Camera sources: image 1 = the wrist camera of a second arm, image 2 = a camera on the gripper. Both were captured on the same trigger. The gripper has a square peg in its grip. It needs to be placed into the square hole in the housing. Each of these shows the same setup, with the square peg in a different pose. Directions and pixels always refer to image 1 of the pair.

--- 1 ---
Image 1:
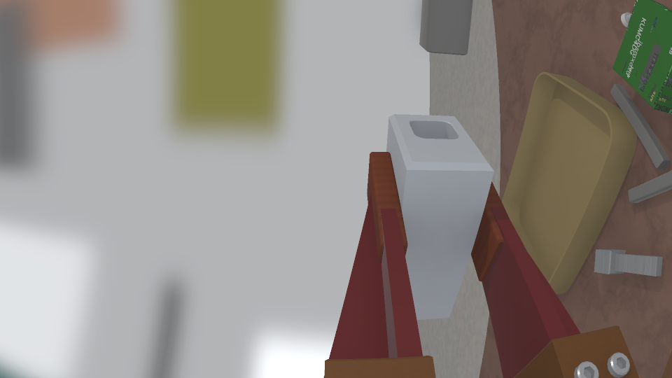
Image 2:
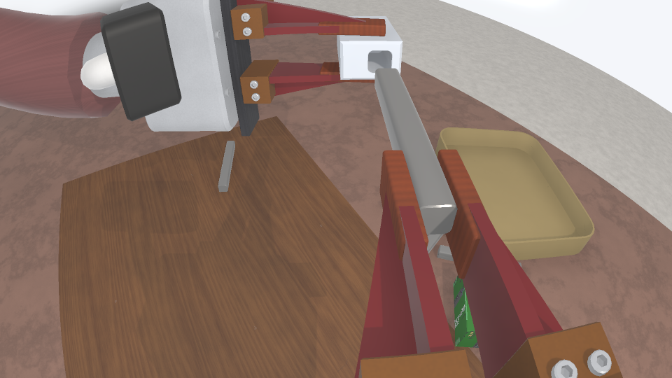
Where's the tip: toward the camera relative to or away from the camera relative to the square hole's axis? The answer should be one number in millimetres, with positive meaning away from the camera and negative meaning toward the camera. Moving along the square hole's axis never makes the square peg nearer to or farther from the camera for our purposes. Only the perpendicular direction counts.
0.0
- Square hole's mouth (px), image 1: (434, 128)
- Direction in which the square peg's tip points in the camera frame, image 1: [0.00, 0.84, 0.55]

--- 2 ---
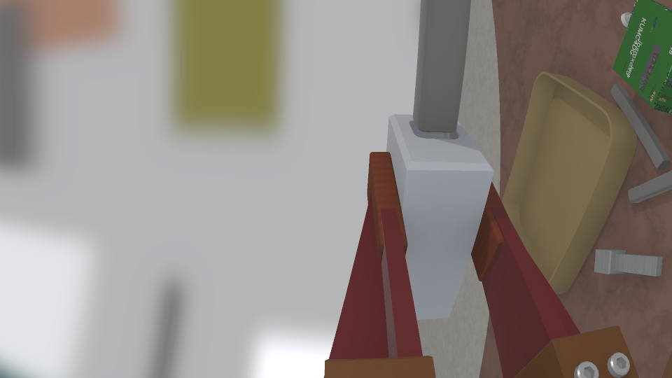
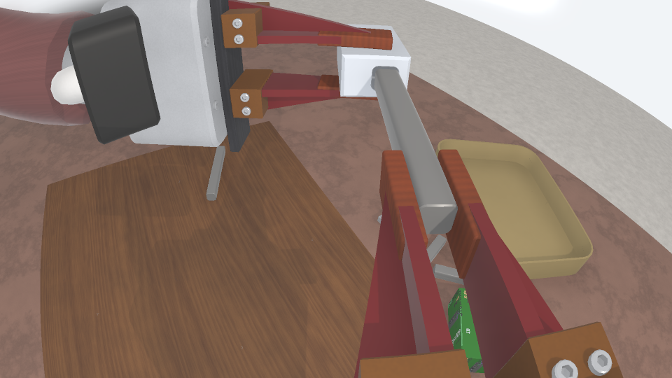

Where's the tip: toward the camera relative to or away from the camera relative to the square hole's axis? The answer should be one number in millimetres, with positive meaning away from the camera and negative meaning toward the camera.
0.4
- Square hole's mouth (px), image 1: (434, 128)
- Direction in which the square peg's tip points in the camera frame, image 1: [0.01, 0.84, 0.55]

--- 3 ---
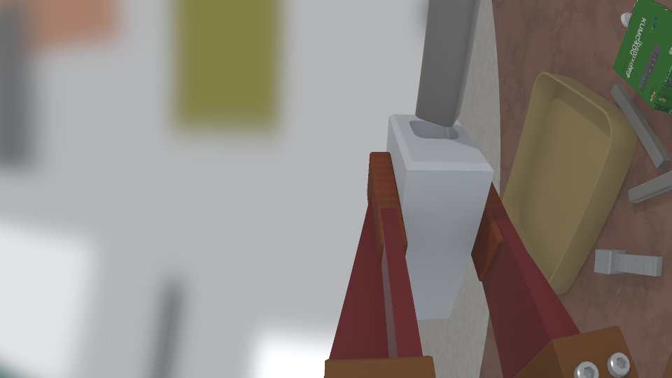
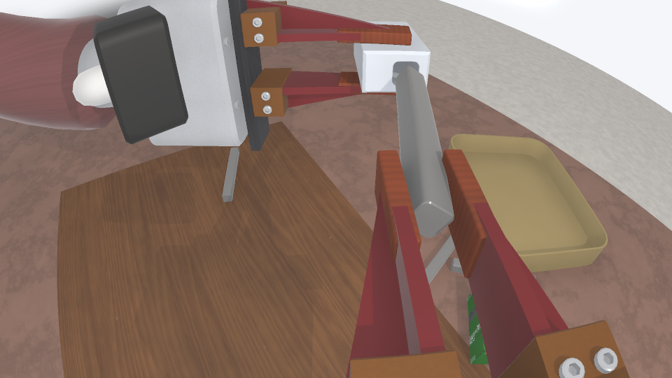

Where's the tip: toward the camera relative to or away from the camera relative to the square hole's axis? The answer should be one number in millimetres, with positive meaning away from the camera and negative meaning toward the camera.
1.4
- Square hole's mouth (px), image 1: (434, 128)
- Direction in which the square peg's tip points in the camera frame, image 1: [0.00, 0.75, 0.66]

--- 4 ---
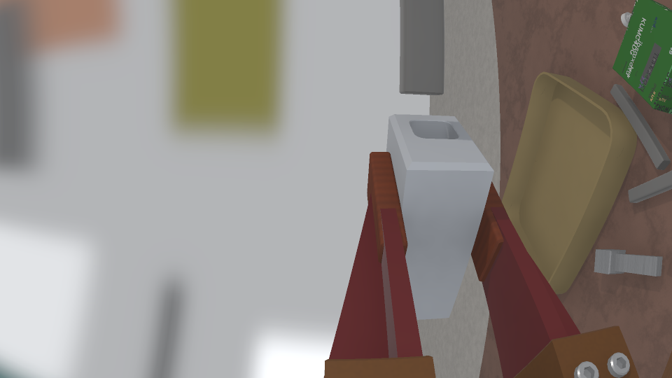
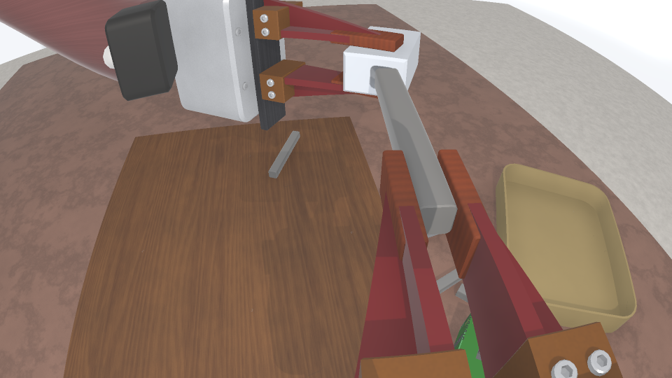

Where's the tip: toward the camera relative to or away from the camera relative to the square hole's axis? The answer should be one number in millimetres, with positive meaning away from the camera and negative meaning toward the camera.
2.5
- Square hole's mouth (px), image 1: (434, 128)
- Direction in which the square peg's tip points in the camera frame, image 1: [-0.01, 0.97, 0.23]

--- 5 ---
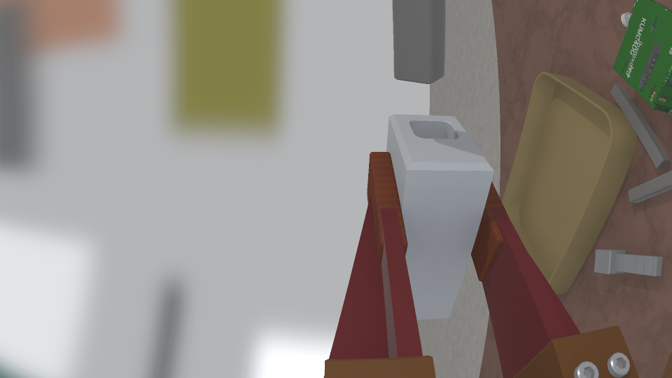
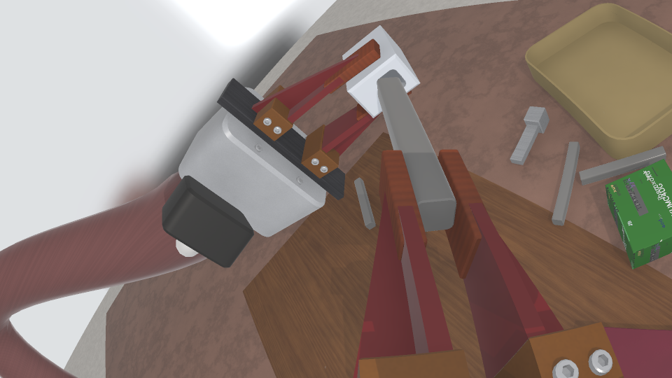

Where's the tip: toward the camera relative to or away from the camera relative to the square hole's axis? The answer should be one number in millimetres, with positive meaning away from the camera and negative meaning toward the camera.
-1.7
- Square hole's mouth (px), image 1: (434, 128)
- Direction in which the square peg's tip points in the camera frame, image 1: [0.06, 0.85, 0.52]
